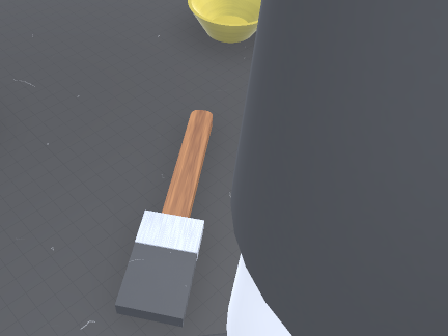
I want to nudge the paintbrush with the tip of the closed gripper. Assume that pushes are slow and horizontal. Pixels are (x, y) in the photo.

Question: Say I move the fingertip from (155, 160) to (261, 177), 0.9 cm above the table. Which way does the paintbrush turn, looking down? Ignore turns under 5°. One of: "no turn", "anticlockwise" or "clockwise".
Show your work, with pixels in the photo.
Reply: In the photo, it goes mostly right.
The center of mass is at (175, 217).
The push's line passes above the center of mass.
Pushing right, above the center of mass, turns it clockwise.
Answer: clockwise
